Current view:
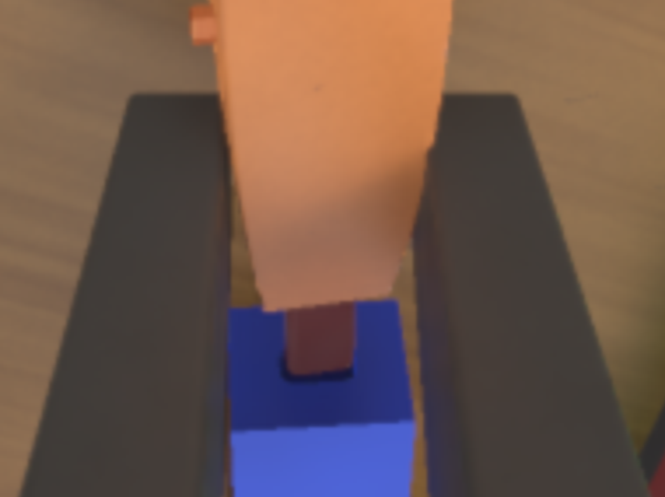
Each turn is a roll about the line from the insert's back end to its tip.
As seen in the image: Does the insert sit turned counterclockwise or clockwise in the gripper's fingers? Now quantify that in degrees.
Counterclockwise, 9°
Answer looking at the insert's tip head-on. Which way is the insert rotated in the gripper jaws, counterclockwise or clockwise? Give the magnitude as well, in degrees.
Clockwise, 9°
